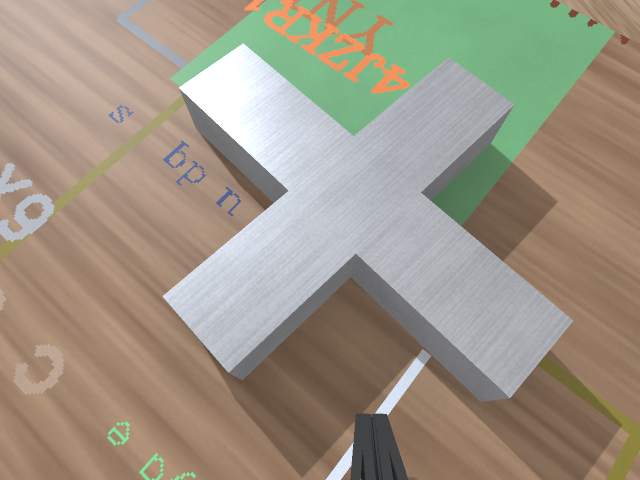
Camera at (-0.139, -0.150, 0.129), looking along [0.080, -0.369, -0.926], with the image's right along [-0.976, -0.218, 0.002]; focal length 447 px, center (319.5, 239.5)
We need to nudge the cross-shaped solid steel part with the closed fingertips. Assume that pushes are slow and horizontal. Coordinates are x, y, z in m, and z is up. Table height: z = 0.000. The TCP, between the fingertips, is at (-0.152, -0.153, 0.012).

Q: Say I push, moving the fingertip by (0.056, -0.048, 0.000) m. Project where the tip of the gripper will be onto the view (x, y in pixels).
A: (211, 206)

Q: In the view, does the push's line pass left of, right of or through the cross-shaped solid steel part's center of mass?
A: Left of it

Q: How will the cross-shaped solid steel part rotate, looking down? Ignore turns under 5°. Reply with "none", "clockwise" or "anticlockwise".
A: clockwise
